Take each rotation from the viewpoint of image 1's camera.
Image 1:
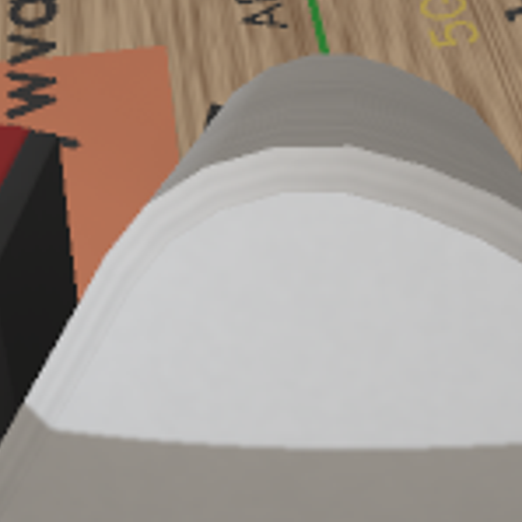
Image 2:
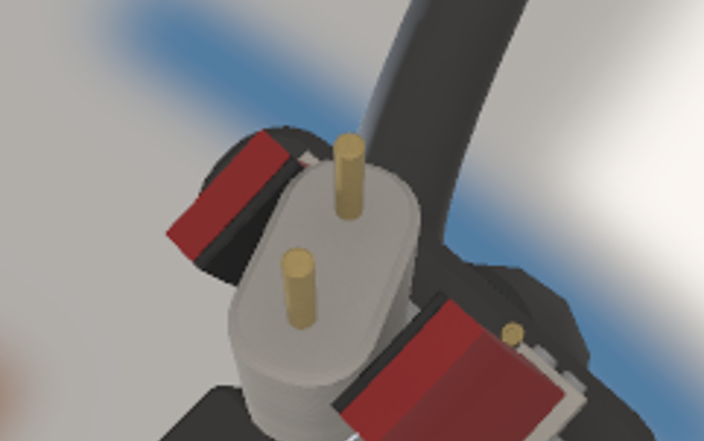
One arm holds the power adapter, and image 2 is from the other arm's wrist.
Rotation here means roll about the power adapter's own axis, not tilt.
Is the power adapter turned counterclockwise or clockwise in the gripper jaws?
Clockwise
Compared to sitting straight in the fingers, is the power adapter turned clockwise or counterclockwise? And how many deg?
Clockwise, 26°
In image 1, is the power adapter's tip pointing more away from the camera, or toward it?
Away
